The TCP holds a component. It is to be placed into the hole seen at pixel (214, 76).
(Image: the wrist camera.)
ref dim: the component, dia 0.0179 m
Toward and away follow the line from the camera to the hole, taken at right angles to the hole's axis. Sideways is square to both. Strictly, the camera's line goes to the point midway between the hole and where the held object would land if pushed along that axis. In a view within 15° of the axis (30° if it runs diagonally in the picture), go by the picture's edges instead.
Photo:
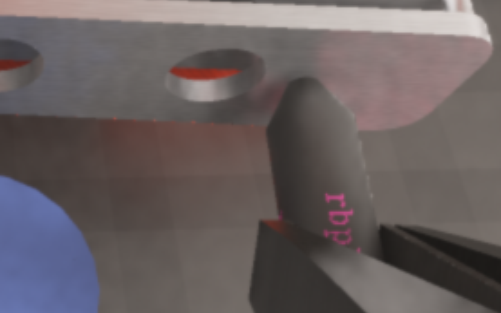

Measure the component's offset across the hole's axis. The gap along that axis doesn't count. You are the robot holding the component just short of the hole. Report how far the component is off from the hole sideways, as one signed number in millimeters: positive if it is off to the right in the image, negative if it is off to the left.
+18 mm
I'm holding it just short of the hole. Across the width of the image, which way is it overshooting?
To the right.
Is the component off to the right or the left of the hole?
It's off to the right.
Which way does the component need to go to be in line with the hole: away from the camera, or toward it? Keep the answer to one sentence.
It needs to go toward the camera.
